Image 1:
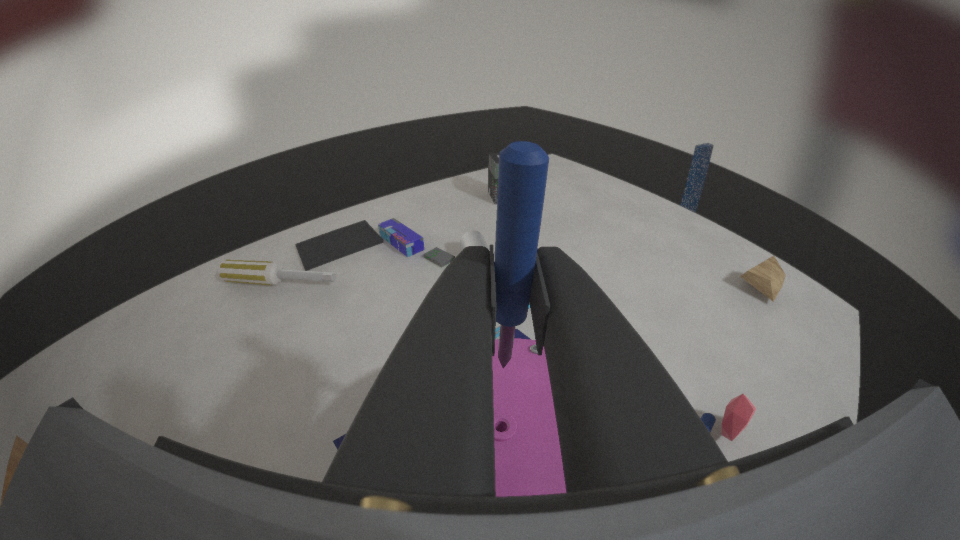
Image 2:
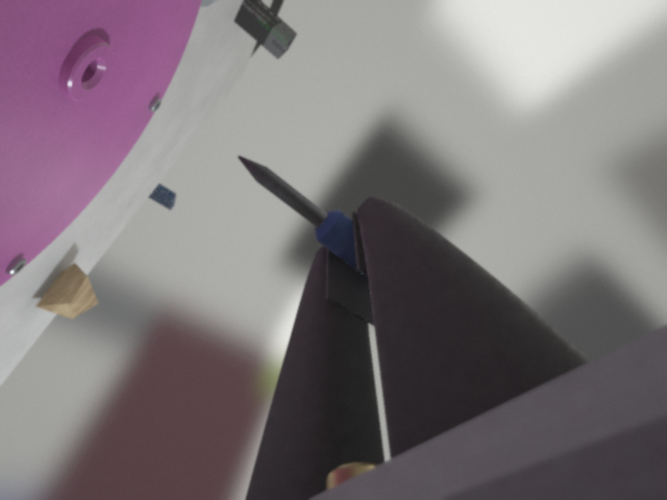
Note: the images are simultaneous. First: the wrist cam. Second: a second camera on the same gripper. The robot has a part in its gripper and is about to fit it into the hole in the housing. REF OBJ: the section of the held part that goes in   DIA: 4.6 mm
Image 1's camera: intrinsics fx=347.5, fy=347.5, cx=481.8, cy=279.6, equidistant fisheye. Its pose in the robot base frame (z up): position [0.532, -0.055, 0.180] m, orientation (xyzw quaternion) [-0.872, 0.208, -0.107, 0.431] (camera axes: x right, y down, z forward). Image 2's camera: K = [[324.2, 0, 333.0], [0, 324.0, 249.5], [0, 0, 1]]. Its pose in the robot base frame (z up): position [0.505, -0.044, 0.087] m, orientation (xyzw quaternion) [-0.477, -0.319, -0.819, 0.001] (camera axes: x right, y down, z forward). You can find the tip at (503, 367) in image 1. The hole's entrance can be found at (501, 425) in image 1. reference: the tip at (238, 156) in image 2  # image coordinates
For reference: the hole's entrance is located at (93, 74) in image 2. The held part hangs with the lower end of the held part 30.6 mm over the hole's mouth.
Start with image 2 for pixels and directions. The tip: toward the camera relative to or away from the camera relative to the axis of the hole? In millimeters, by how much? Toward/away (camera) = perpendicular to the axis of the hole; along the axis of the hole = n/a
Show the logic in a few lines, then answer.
Image 2: tip at (238, 156), hole at (93, 74)
Image 1: tip at (503, 367), hole at (501, 425)
Let g be the gap along the axis, d the offset away from image 2's camera, and s the offset downward in image 2
s ≈ -3.3 mm
In image 2 it looks 30.4 mm out along the axis: 0.92 g + 0.38 d + 0.01 s = 30.4
In image 1 it looks 20.4 mm out along the axis: 0.48 g + 0.83 d - 0.29 s = 20.4
Solving: g = 30.7 mm, d = 5.6 mm
Answer: 5.6 mm away

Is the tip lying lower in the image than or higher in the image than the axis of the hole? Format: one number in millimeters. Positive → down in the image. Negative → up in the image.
-3.3

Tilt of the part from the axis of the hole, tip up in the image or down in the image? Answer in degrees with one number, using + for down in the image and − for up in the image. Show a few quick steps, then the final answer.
Tip at (238, 156)
30 mm back along its center line: (331, 228)
If it were straight, that would be at (332, 222)
The difference has a component of 5.1 px down in the image
At about 3.62 px/mm, that's 5.1 / 3.62 = 1.4 mm
Its rear end leans asin(1.4 / 30) = 3° that way, so its tip points up in the image
Answer: -3

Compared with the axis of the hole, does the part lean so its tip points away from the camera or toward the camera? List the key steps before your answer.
If it were straight, the part would be seen about 88° from end-on
It's seen about 84° from end-on
Its rear end leans 88 - 84 = 4° toward the camera, so its tip points away from the camera
Answer: away

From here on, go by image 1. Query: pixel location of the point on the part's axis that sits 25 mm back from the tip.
(508, 321)

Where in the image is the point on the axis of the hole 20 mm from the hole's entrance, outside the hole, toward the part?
(503, 399)

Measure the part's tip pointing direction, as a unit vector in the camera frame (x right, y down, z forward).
[-0.02, 0.74, 0.67]

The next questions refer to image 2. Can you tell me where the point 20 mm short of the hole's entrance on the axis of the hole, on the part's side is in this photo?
(187, 138)

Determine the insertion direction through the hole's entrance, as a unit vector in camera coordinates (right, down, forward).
[-0.78, -0.52, -0.34]

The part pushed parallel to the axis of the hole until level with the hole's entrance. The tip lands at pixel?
(113, 68)

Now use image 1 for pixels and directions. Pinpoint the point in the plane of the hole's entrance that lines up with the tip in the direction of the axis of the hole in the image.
(499, 411)

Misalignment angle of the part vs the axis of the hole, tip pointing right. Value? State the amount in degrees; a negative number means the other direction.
-1

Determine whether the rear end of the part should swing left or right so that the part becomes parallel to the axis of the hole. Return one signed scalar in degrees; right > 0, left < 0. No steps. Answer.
-1
